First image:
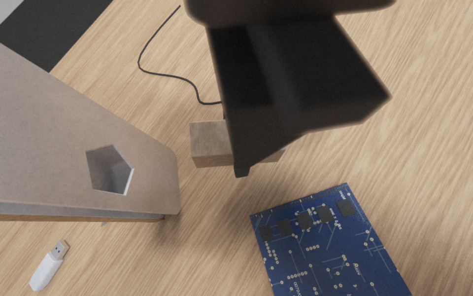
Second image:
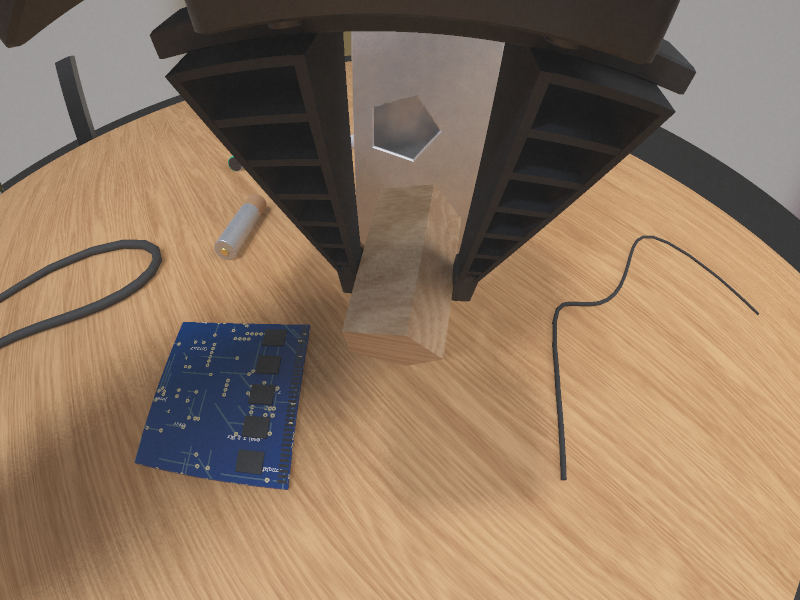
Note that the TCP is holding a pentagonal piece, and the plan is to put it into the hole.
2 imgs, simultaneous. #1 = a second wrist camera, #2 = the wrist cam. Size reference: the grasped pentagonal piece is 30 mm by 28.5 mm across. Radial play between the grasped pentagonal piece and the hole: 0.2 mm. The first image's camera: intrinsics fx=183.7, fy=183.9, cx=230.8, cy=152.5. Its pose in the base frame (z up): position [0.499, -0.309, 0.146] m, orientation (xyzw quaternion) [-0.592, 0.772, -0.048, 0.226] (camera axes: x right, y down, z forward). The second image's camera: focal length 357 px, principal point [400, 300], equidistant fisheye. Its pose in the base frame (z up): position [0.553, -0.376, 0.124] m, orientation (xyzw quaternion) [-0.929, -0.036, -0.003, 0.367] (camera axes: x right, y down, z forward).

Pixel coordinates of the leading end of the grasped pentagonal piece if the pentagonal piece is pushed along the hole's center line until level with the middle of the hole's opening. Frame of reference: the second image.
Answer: [419, 160]
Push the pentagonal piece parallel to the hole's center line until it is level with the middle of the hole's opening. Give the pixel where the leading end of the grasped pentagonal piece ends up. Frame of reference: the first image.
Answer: [133, 163]
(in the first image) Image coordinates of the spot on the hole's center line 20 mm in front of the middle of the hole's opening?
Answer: [142, 159]
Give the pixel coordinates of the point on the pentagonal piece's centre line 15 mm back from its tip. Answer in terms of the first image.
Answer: [218, 141]
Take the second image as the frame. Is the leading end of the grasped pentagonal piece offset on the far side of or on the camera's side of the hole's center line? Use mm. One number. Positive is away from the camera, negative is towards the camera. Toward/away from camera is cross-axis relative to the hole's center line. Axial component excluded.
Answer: 14.7
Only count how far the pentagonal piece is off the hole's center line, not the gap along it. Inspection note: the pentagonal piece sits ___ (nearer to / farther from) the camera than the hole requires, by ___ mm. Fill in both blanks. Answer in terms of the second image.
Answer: Farther from, 14.7 mm
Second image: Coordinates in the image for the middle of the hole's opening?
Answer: [403, 128]
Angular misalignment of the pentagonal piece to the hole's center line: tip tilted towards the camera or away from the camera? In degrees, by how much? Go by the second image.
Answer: 18° towards
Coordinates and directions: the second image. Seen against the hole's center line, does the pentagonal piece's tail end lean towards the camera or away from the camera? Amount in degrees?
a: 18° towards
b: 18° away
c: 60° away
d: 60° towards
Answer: b
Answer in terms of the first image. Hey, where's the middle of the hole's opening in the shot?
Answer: [112, 169]
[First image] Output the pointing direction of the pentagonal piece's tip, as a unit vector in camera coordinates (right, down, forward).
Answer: [-1.00, 0.07, -0.05]
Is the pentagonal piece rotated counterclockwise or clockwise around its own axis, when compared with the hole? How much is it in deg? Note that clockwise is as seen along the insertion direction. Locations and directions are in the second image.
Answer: 0°
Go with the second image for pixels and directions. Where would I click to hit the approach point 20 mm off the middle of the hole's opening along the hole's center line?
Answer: [400, 145]
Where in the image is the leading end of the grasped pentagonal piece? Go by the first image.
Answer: [194, 143]
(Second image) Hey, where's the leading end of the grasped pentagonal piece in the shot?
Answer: [417, 211]
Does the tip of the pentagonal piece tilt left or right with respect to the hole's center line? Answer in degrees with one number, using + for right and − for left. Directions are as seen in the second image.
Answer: 5
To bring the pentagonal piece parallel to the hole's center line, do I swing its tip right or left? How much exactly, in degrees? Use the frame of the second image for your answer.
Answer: 5° left
